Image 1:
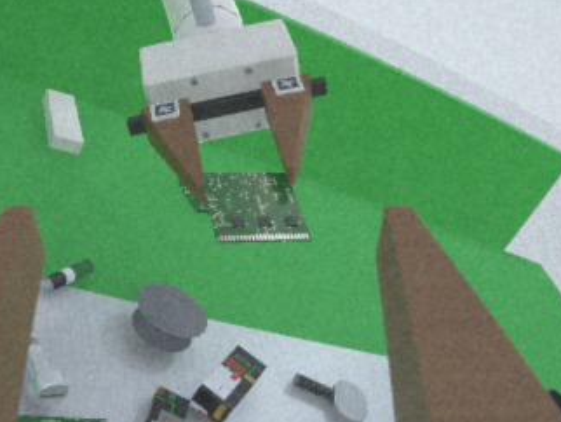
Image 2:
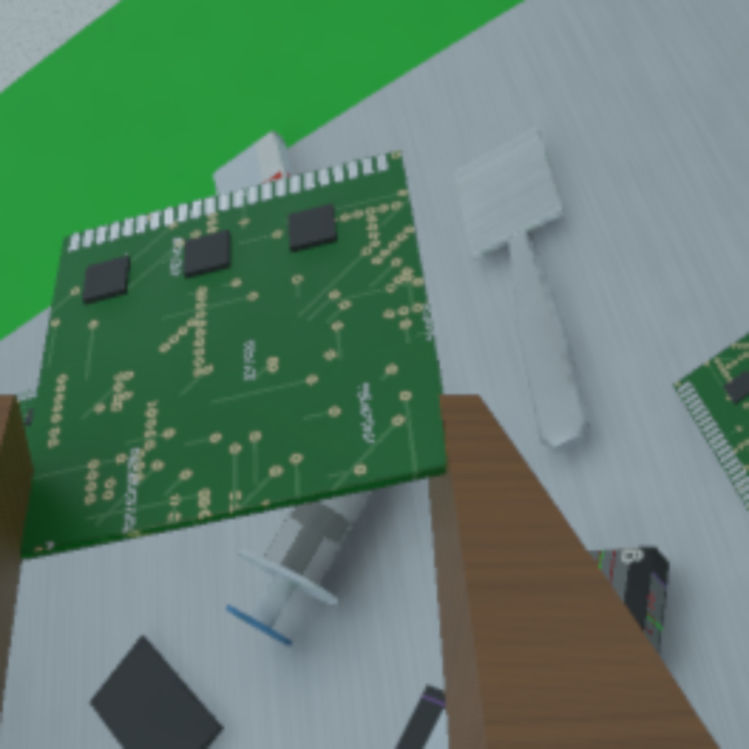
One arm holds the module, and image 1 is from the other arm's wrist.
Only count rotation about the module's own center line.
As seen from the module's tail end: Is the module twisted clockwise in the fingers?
no
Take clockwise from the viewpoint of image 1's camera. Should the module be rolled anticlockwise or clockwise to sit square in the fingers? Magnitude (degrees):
anticlockwise, 16 degrees
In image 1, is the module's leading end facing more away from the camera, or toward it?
toward
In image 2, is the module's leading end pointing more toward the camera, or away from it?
away
